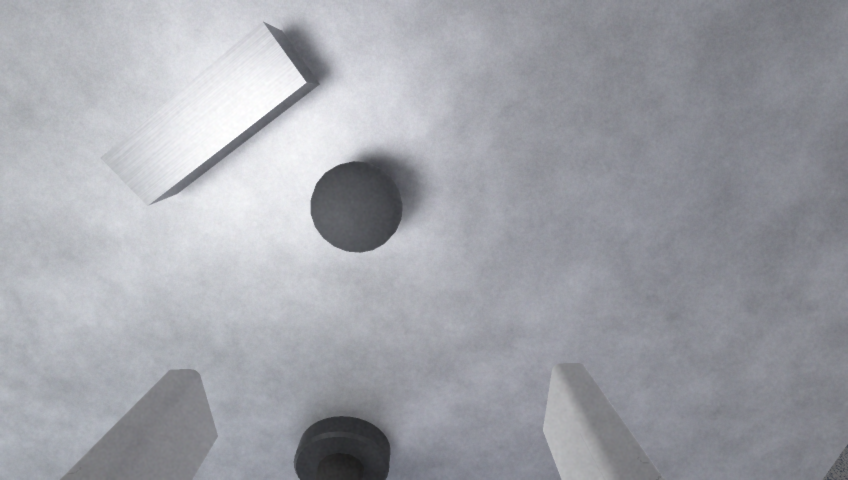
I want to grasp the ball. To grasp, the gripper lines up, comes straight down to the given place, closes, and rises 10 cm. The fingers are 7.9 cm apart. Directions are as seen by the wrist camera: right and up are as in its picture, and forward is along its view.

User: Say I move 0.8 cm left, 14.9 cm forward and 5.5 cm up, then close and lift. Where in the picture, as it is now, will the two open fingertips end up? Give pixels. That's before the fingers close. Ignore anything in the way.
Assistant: [333, 213] and [456, 212]

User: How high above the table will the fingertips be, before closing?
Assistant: 3.6 cm

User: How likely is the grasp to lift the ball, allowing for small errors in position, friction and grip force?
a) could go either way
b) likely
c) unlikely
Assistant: c

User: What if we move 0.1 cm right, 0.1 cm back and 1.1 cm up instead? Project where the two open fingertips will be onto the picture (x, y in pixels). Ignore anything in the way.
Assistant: [210, 360] and [550, 354]

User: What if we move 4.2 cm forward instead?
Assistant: [280, 350] and [506, 347]

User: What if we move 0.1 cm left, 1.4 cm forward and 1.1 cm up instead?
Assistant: [234, 343] and [525, 338]
